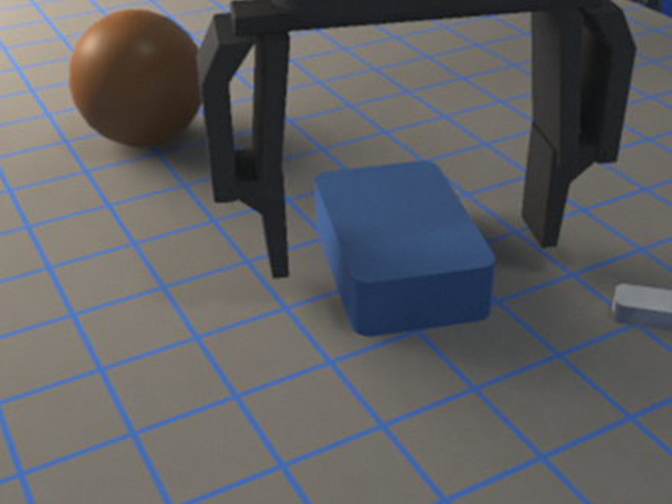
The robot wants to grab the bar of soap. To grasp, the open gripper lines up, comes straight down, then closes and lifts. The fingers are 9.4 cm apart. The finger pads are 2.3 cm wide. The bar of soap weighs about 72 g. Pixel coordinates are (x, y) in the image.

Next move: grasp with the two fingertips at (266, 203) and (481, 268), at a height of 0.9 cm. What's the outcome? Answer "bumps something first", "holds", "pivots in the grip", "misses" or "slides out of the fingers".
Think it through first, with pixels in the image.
Way in: a finger hits the bar of soap at (471, 252).
Answer: bumps something first
